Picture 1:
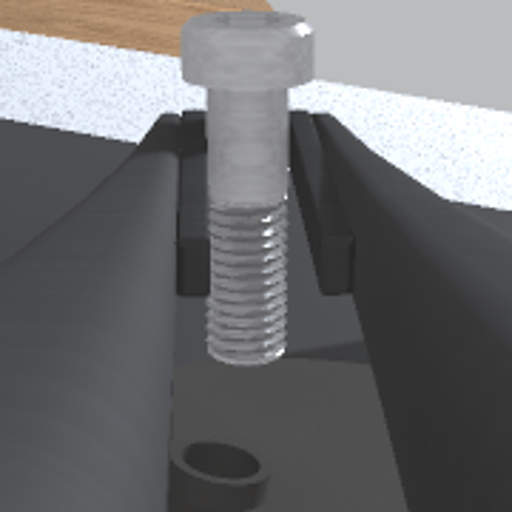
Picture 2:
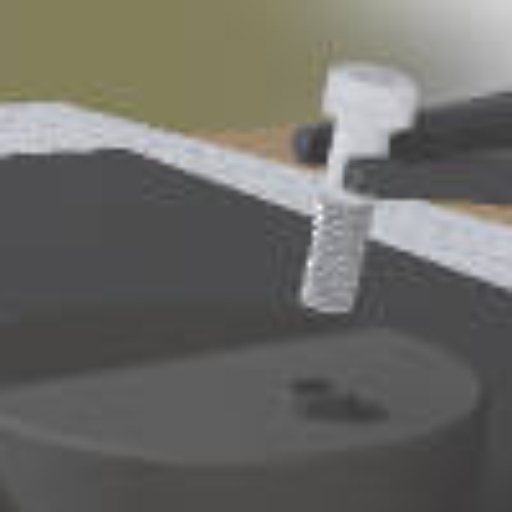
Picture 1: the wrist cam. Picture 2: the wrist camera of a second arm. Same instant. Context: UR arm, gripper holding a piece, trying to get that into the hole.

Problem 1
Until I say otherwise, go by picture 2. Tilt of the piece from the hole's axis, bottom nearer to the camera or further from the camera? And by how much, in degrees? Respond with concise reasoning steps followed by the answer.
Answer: If it were straight, the piece would be seen about 76° from end-on
It's seen about 69° from end-on
Its back end leans 76 - 69 = 7° nearer to the camera, so its bottom points further from the camera
Answer: 7° further

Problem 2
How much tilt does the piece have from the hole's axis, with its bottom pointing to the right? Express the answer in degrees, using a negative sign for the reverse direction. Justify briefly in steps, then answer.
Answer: Bottom at x=326, y=302
30 mm back along its center line: x=370, y=98
If it were straight, that would be at x=340, y=89
The difference has a component of 30.5 px to the right
At about 7.29 px/mm, that's 30.5 / 7.29 = 4.2 mm
Its back end leans asin(4.2 / 30) = 8° that way, so its bottom points to the left
Answer: -8

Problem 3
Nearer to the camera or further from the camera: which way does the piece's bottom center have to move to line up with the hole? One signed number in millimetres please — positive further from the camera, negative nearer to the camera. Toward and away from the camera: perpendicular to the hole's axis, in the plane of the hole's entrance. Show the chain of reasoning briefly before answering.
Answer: Picture 2: bottom at x=326, y=302, hole at x=318, y=387
Picture 1: bottom at x=246, y=351, hole at x=220, y=459
Let g be the gap along the axis, d the offset away from picture 2's camera, and s the offset to the right in picture 2
s ≈ 0.3 mm
In picture 2 it looks 12.3 mm out along the axis: 0.96 g + 0.28 d = 12.3
In picture 1 it looks 0.4 mm across the axis (right is positive): 0.84 d - 0.53 s = 0.4
Solving: g = 12.6 mm, d = 0.7 mm
Answer: -0.7
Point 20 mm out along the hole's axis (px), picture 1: x=256, y=279
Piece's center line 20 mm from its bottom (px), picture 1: x=247, y=156
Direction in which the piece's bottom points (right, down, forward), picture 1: [0.01, 0.97, 0.24]
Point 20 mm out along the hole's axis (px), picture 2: x=327, y=252
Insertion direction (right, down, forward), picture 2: [-0.04, 0.92, 0.39]
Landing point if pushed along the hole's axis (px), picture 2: x=320, y=386
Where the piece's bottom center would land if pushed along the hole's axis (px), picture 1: x=223, y=462

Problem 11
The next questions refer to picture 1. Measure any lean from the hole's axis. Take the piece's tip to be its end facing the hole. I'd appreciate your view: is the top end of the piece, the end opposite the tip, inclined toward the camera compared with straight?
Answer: Yes

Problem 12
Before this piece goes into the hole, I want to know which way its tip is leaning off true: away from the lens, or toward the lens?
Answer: Away from the lens

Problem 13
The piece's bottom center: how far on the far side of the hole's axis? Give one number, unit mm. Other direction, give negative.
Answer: -0.5
